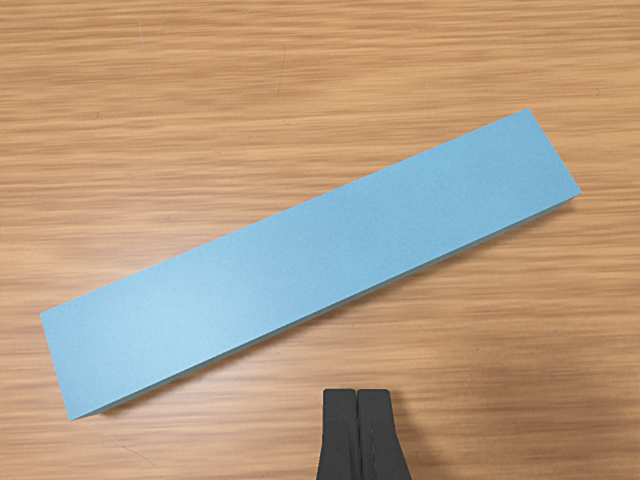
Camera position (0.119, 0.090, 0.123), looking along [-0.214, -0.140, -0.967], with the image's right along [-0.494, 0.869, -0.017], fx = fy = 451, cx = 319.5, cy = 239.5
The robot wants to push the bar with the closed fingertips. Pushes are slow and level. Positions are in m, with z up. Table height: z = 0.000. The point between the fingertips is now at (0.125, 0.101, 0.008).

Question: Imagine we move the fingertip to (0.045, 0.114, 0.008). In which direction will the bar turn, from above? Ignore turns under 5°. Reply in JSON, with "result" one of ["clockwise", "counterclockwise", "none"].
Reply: {"result": "counterclockwise"}
